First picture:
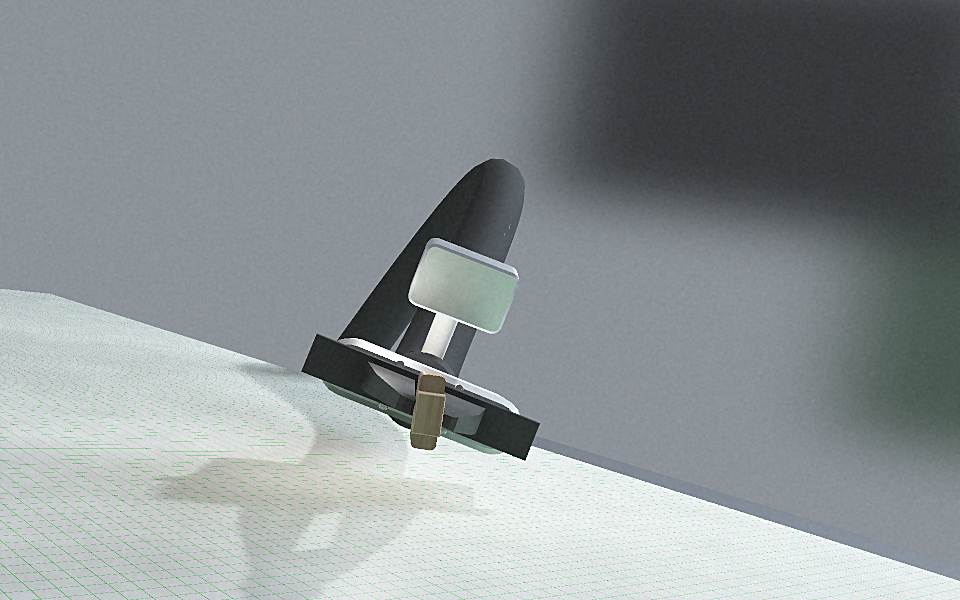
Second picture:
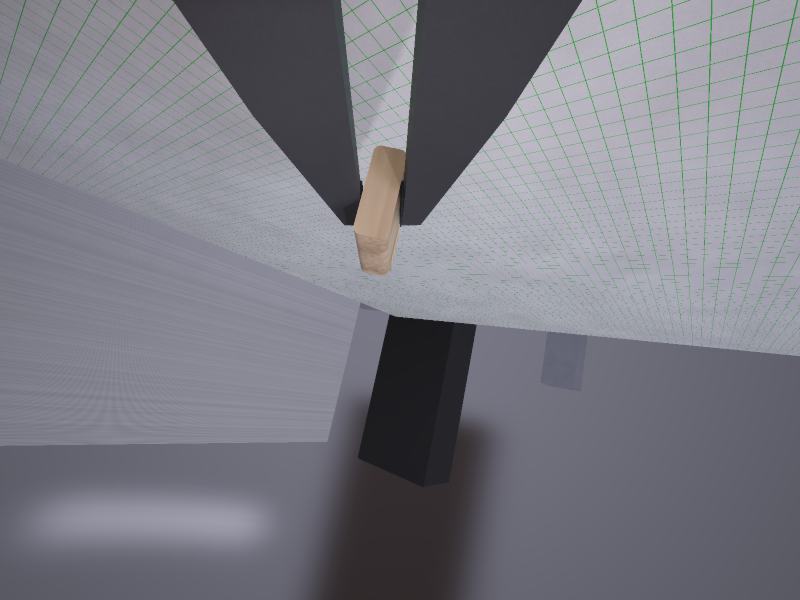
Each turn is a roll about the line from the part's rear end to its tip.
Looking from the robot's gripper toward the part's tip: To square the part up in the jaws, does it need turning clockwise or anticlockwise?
anticlockwise

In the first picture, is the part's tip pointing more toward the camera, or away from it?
toward
